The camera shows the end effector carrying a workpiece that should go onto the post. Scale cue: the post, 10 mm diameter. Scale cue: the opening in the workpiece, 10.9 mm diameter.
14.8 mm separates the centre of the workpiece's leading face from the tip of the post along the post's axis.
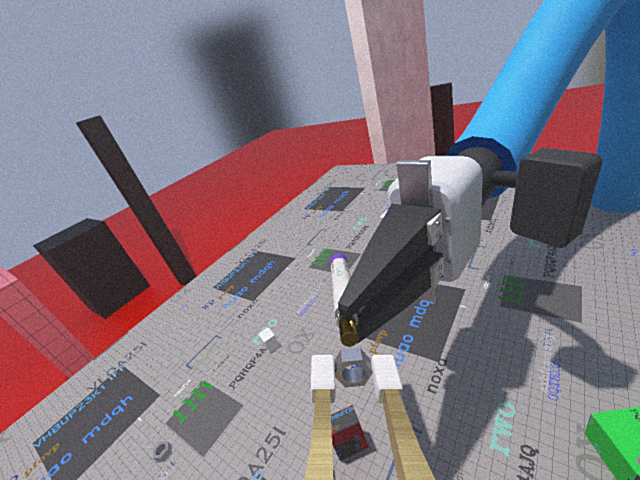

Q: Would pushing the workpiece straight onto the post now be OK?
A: Yes. It's lined up and straight, so slide it straight on.
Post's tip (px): [349, 340]
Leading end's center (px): [351, 360]
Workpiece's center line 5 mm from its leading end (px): [352, 368]
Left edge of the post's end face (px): [340, 341]
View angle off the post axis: 40 degrees
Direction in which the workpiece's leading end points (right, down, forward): [-0.01, -0.39, 0.92]
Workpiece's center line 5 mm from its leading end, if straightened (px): [352, 368]
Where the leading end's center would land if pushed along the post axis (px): [348, 340]
